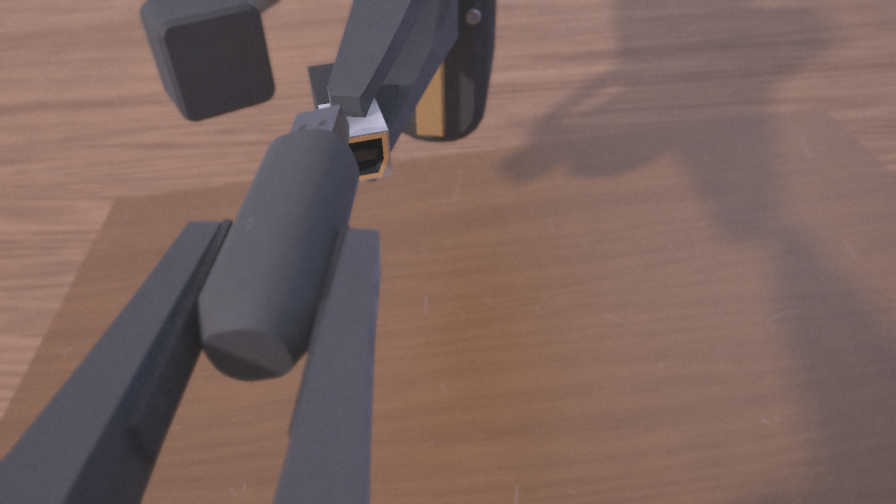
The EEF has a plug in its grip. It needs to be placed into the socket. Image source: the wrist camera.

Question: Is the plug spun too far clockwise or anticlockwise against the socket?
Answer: anticlockwise
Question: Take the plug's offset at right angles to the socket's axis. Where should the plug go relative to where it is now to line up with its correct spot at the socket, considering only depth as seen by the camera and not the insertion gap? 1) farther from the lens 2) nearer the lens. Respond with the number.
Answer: 1
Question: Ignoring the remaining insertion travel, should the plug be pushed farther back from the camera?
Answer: Yes.
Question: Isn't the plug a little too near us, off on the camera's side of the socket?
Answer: Yes
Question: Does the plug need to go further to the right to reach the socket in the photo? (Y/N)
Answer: Y
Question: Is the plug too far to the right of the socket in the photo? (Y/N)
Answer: N
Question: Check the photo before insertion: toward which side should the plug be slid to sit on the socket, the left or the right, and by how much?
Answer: The right, 4.2 mm
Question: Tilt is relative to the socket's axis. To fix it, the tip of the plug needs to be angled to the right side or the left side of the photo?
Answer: It needs to be angled to the left side.
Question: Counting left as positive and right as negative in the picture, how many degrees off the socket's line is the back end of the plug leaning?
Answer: 18.0°
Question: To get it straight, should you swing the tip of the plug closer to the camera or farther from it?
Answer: closer
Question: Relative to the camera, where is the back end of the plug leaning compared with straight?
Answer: Toward the camera
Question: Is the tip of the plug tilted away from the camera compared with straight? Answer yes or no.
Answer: yes
